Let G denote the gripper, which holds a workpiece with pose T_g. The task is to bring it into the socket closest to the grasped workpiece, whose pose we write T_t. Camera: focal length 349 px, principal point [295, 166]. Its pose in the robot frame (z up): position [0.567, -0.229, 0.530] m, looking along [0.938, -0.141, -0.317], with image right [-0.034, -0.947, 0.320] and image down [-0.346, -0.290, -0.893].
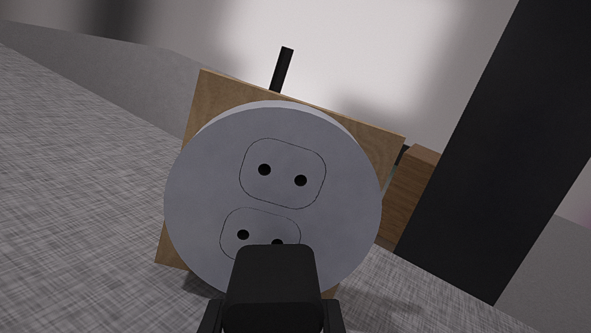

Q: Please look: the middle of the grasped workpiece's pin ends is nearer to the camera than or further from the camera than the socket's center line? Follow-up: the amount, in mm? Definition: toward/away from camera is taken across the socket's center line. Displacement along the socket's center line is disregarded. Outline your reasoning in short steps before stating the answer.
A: Tip at [276, 246], socket at [260, 239]
Gap along the axis ≈ 2.3 mm
Pushed straight in, it lands at [276, 244]
Its miss has a component of 3.7 px further from the camera
Scale that way ≈ 1.61 px/mm
Offset = 3.7 / 1.61 = 2.3 mm
Final answer: 2.3 mm further

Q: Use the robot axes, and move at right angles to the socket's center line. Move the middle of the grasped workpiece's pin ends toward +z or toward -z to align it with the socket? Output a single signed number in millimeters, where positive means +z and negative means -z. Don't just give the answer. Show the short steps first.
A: Move to the right ≈ -8.7 mm, along [0.00, -0.97, 0.24]
Move further from the camera ≈ -2.3 mm, along [0.00, -0.24, -0.97]
z: -8.7 × 0.24 + -2.3 × -0.97 = 0.1 mm
Final answer: 0.1

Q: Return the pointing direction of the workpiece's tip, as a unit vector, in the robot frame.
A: [1.00, -0.03, -0.09]

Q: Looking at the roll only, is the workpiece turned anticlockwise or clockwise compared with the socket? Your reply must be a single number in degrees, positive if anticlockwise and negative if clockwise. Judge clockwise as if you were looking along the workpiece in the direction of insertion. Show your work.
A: Across its tip, its midline runs from [254, 246] to [297, 246]
Matched to the socket, that would run from [255, 240] to [296, 252]
So it's rolled about 19° anticlockwise
Final answer: 19

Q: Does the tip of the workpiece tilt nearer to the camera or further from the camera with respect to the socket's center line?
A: Further

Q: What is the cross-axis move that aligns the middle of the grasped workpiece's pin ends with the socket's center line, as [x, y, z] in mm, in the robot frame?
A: [0.0, 9.0, 0.2]

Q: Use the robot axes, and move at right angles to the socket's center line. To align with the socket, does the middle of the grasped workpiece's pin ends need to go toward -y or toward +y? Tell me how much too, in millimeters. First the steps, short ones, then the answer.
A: Move to the right ≈ -8.7 mm, along [0.00, -0.97, 0.24]
Move further from the camera ≈ -2.3 mm, along [0.00, -0.24, -0.97]
y: -8.7 × -0.97 + -2.3 × -0.24 = 9.0 mm
Final answer: 9.0 mm +y

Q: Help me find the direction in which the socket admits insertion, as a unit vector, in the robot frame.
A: [1.00, 0.00, 0.00]

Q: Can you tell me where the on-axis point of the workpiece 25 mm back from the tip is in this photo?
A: [275, 271]

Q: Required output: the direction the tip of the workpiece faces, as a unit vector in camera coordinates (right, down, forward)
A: [-0.03, -0.25, 0.97]

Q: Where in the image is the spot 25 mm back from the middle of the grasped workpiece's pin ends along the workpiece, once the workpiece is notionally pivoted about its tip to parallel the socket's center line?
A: [275, 276]

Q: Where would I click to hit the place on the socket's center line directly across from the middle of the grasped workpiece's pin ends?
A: [260, 241]
